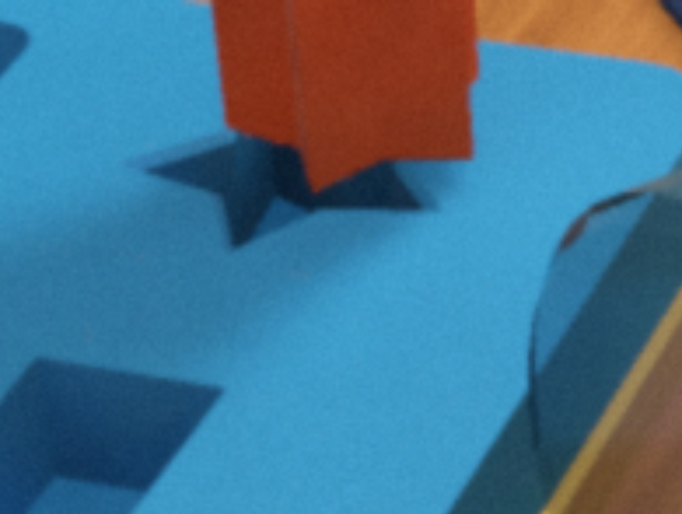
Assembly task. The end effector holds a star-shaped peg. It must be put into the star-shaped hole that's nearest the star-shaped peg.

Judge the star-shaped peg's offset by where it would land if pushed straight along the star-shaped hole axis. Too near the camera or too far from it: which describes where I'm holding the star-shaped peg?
Too far from it.
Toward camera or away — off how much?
3.2 mm away from the camera.
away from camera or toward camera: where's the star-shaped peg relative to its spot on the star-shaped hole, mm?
away from camera, 3.2 mm
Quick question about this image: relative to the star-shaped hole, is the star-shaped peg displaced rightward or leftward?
It's displaced rightward.
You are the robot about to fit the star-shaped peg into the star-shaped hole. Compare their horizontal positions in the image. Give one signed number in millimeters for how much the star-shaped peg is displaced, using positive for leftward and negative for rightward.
-6.8 mm
